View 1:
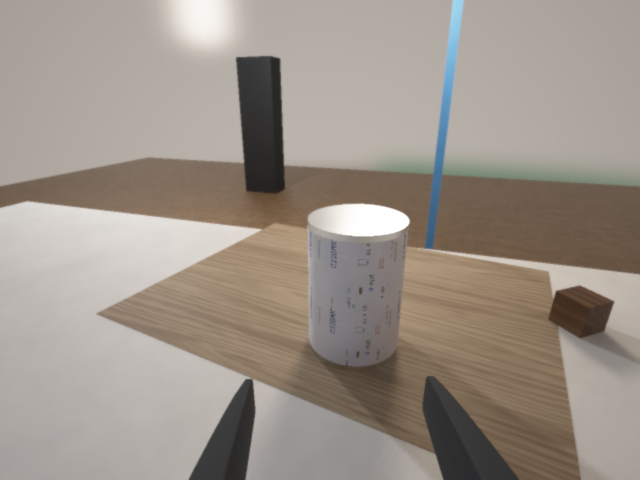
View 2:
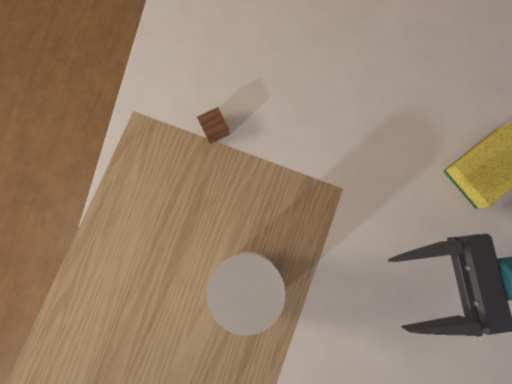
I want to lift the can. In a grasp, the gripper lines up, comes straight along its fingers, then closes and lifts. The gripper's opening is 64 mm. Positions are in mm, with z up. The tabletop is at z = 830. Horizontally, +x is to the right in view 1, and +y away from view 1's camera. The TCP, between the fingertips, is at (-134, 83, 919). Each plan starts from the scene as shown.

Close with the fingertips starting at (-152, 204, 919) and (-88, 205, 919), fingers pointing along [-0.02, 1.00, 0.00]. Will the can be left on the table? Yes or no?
Yes

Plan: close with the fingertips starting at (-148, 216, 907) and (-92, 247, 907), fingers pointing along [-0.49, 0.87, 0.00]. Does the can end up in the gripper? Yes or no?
No
